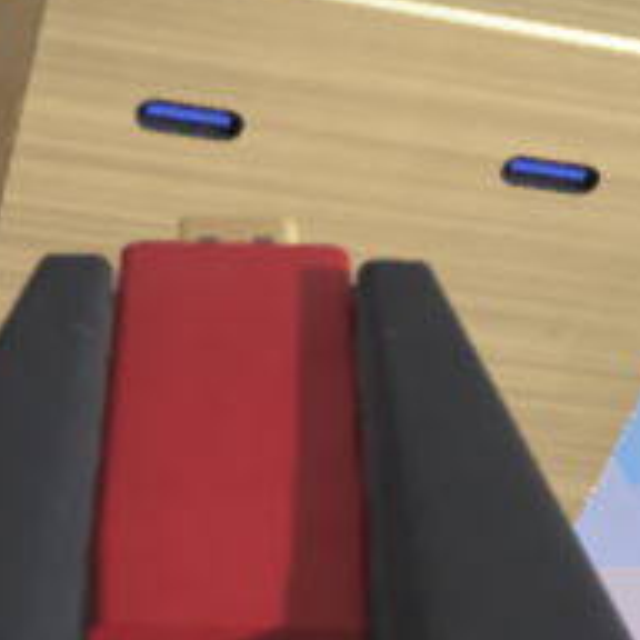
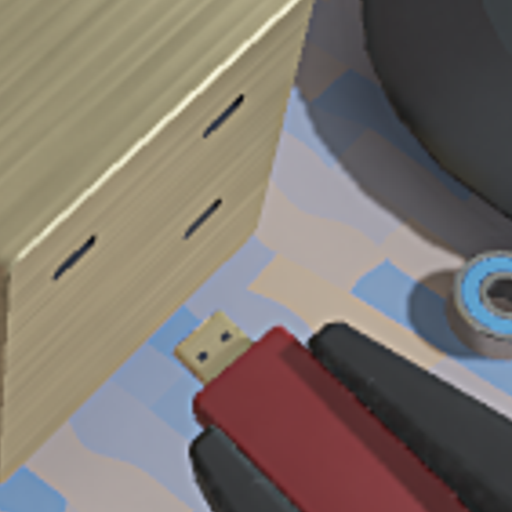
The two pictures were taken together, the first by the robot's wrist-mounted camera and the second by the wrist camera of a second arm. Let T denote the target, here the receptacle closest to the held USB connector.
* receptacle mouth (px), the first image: [189, 120]
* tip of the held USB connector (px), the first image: [235, 228]
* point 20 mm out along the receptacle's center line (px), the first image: [222, 276]
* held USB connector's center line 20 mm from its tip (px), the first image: [231, 418]
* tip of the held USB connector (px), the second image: [196, 331]
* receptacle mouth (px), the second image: [74, 257]
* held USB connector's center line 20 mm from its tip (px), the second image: [311, 446]
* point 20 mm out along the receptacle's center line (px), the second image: [196, 349]
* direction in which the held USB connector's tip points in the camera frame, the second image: [-0.61, -0.66, 0.44]
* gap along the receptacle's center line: 19.4 mm
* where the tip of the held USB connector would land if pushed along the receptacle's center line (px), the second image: [76, 241]
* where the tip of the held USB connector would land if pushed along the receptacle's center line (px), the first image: [201, 79]
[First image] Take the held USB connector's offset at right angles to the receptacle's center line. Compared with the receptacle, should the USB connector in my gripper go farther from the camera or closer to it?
It should go farther from the camera.
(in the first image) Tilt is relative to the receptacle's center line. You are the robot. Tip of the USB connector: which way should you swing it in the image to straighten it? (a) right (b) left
b
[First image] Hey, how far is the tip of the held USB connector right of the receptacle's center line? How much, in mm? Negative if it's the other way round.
+1.6
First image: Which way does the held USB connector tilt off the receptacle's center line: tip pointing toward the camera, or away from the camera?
away
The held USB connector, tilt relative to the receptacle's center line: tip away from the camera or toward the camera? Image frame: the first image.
away
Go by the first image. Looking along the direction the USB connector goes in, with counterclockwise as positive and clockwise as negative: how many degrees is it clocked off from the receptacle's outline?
14°
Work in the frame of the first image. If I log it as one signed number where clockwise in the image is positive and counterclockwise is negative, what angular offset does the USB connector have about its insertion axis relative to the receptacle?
-14°
